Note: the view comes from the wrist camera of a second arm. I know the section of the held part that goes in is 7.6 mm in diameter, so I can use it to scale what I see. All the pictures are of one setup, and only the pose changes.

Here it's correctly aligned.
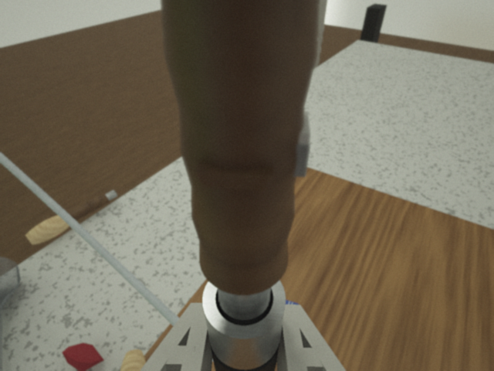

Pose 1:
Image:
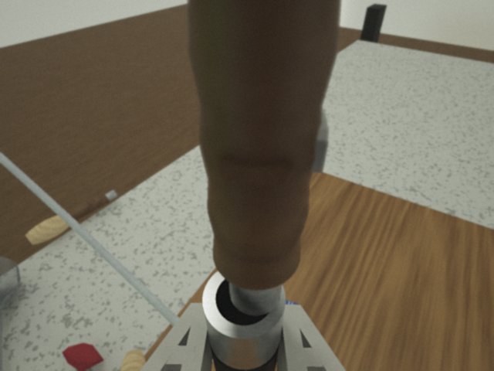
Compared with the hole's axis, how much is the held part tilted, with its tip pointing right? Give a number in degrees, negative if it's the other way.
0
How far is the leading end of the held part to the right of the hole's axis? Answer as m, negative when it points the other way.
0.0016
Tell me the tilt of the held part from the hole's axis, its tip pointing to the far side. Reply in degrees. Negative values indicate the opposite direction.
0
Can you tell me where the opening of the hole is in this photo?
(244, 296)
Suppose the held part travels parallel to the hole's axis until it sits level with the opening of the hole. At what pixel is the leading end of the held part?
(255, 292)

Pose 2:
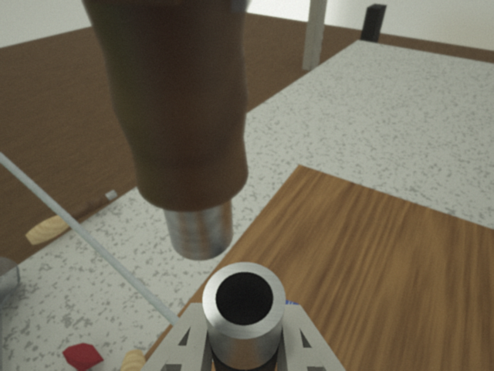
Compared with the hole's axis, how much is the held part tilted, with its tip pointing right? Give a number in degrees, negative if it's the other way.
0
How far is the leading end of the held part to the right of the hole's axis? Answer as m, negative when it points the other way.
-0.0049
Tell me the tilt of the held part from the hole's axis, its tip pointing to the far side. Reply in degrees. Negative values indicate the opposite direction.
0
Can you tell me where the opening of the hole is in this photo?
(244, 296)
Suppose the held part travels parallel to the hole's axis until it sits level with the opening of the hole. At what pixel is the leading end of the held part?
(210, 292)

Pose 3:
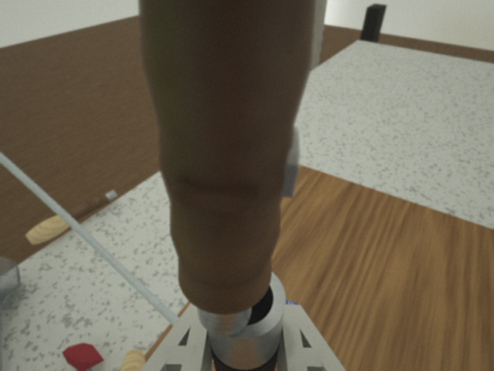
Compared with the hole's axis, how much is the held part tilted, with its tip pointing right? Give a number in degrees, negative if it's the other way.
-3
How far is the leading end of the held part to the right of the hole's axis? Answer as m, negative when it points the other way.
-0.0029
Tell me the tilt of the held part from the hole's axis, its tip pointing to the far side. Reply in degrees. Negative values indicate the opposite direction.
1
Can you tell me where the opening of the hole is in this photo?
(244, 296)
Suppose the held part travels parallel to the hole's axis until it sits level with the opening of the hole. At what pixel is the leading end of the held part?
(224, 311)

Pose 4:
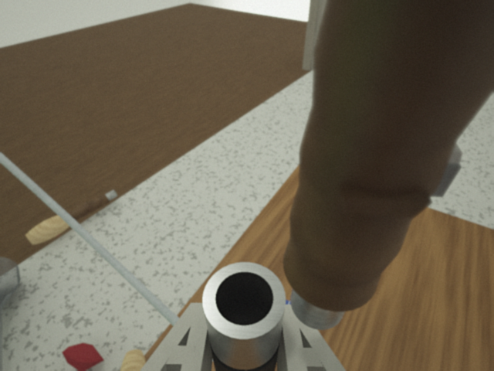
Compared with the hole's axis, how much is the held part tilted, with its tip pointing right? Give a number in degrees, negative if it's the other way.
-1
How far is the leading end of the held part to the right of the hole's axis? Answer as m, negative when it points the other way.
0.0105
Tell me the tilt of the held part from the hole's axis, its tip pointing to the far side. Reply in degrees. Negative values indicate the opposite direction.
3
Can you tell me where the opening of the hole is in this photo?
(244, 296)
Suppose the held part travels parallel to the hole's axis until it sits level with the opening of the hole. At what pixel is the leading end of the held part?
(315, 306)

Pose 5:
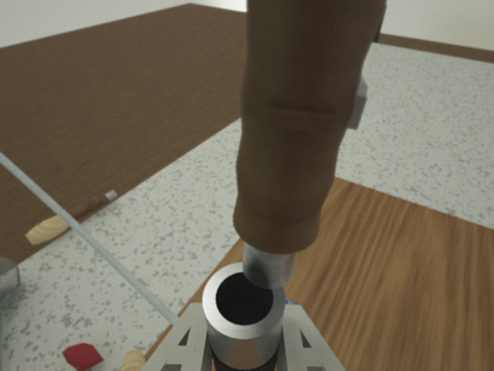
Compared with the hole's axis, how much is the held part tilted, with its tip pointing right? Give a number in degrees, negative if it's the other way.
-4
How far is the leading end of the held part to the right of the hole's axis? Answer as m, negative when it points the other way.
0.0033
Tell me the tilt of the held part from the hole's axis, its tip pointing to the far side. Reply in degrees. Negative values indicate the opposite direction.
-3
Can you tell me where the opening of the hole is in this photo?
(244, 296)
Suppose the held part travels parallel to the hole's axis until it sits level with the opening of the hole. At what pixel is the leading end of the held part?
(266, 278)

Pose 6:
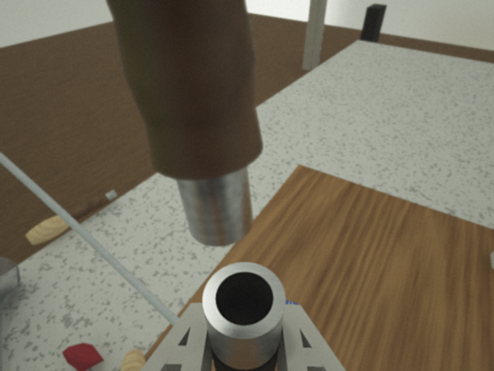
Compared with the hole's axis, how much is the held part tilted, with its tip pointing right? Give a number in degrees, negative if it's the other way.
5
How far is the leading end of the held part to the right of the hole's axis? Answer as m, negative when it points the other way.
-0.0025
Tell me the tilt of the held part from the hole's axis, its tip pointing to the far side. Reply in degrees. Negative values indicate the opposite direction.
-7
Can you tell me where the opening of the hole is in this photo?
(244, 296)
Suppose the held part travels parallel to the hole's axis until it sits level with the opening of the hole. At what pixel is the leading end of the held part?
(227, 292)

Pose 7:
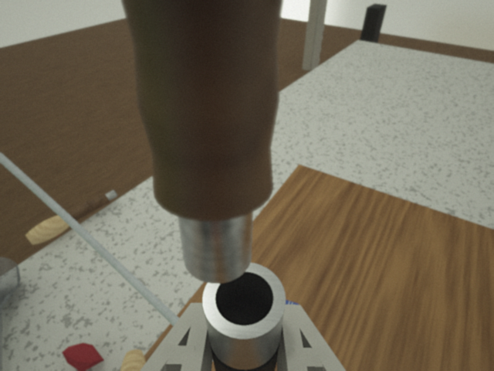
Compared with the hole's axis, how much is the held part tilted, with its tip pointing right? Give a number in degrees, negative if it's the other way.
-1
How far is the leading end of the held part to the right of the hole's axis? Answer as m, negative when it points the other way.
-0.0031
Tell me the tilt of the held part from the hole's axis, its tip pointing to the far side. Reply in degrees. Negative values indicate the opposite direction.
-7
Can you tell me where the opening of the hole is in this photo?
(244, 296)
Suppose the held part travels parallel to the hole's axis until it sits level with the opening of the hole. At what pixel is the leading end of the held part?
(224, 315)
